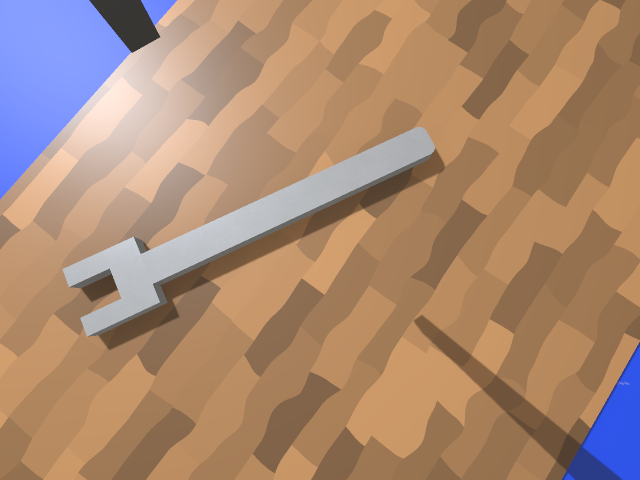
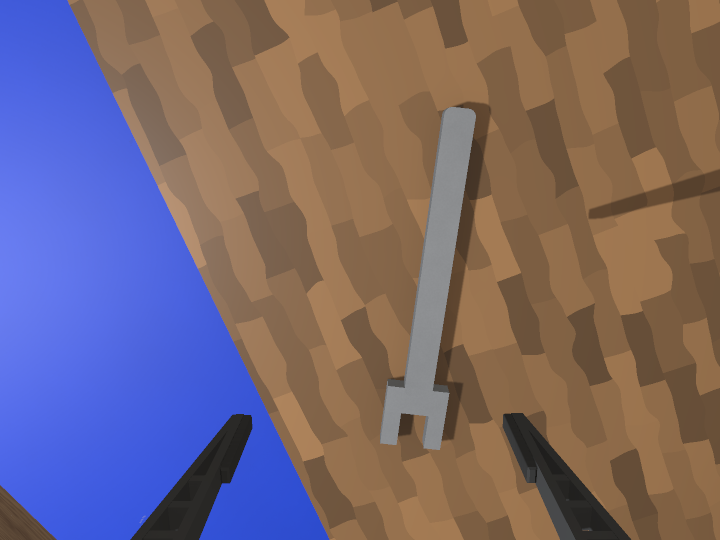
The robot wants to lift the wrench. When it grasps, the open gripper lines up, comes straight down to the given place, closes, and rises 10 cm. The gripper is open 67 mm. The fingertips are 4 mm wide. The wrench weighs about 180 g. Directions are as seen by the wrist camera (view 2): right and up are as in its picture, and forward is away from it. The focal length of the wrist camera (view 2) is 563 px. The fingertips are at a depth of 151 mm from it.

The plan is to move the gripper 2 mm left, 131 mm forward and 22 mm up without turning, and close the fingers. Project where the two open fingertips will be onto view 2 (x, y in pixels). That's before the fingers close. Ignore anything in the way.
[297, 306] and [431, 305]

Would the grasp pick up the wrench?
No.

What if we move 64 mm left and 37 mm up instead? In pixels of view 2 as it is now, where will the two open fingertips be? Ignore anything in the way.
[13, 282] and [260, 280]

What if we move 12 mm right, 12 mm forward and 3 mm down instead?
[301, 420] and [534, 419]
